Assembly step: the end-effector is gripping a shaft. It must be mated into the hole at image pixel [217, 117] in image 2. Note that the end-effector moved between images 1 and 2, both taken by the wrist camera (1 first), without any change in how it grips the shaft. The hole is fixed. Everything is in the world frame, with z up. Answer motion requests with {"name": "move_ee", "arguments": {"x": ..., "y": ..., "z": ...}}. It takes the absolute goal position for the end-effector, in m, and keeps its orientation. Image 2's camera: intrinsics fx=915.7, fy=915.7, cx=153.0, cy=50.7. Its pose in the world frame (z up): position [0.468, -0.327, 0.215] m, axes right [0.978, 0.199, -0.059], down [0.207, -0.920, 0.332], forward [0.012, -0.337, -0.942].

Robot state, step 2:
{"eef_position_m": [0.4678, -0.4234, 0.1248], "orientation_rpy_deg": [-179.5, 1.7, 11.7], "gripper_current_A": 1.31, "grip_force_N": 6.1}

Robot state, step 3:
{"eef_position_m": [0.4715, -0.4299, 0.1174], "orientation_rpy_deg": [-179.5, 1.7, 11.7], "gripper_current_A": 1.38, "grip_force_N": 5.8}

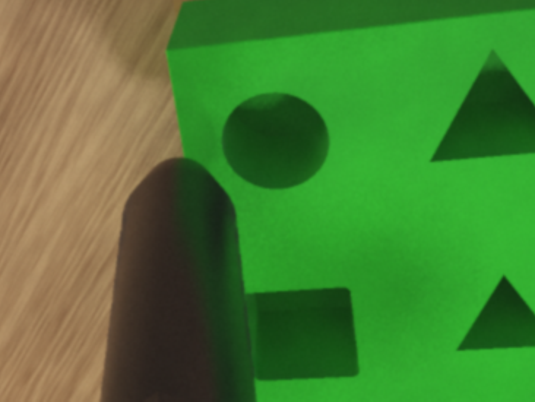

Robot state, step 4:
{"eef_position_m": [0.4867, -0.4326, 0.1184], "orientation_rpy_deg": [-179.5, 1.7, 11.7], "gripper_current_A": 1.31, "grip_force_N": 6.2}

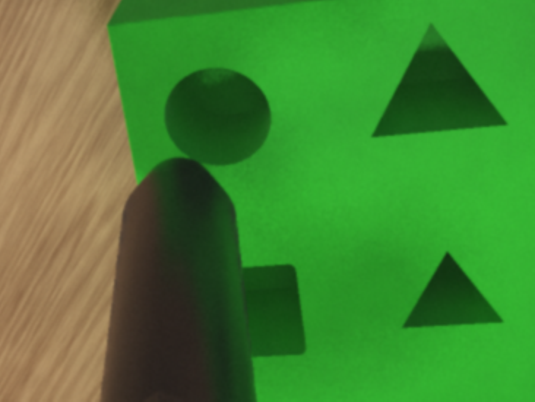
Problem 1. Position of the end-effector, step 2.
[0.4678, -0.4234, 0.1248]
